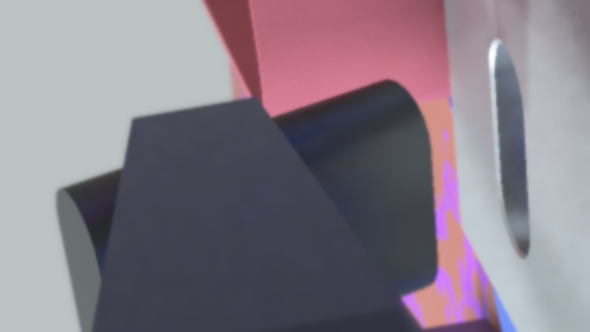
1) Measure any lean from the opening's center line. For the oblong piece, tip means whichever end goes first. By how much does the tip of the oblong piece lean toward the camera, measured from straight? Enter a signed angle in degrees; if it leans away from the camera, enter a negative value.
-18°

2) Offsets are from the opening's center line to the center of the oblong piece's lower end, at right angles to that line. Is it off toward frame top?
No

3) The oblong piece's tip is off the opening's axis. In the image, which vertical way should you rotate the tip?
Down

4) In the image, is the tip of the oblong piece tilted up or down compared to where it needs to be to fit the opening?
up

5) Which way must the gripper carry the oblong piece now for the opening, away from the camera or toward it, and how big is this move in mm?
Away from the camera, 5 mm.

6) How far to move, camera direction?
5 mm away from the camera.

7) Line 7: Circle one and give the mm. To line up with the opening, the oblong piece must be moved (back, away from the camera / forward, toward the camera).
Back, away from the camera, 5 mm
